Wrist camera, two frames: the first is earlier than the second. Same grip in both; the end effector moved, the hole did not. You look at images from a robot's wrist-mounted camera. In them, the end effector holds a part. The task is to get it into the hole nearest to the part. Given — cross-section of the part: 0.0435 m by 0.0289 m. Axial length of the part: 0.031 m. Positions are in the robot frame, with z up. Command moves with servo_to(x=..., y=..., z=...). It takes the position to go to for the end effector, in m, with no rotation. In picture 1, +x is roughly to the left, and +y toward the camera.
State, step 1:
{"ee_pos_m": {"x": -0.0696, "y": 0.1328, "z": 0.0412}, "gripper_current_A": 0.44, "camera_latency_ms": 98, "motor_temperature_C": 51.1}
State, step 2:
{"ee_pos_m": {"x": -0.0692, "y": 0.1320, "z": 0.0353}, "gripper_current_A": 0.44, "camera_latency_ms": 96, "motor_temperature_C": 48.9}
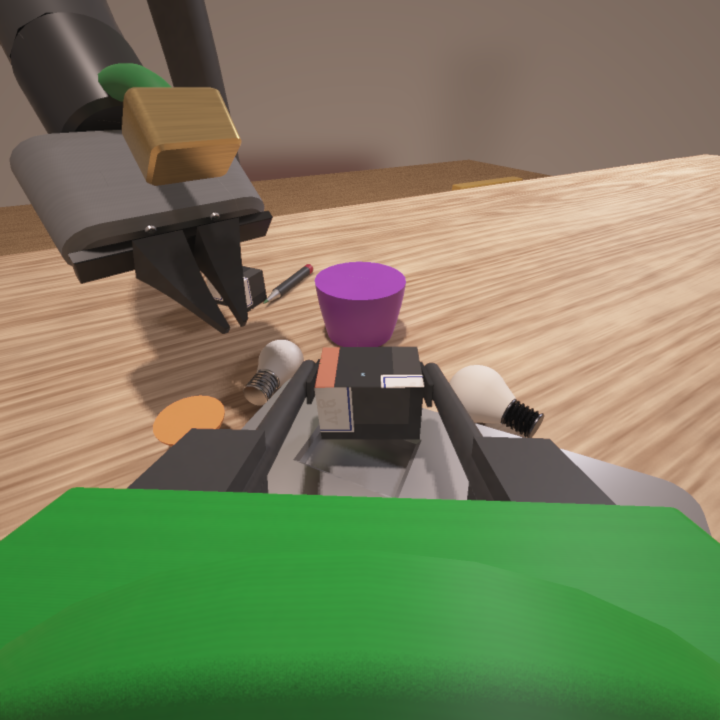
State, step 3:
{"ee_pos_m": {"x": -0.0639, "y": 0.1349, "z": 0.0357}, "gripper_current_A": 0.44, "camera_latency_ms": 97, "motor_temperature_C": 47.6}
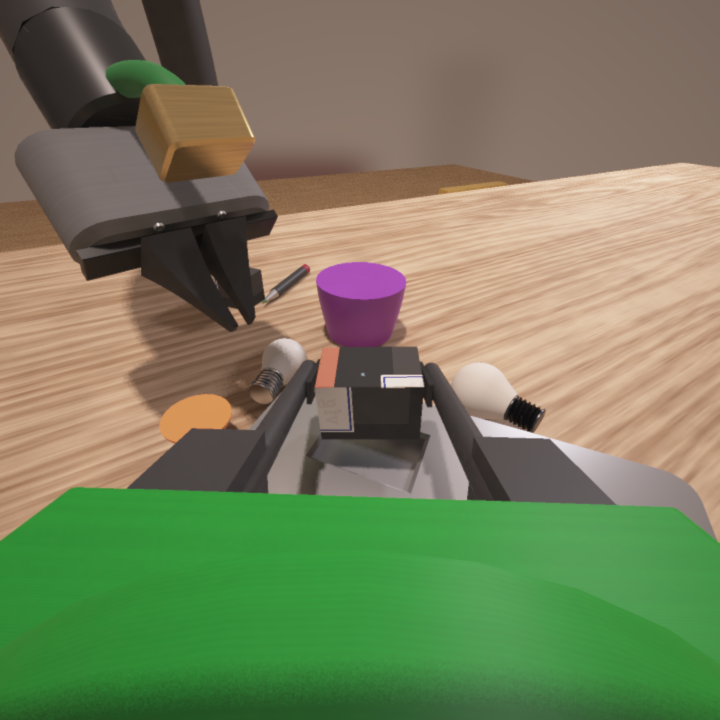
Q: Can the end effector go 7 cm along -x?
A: servo_to(x=-0.1339, y=0.1349, z=0.0357)
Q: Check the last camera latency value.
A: 97 ms
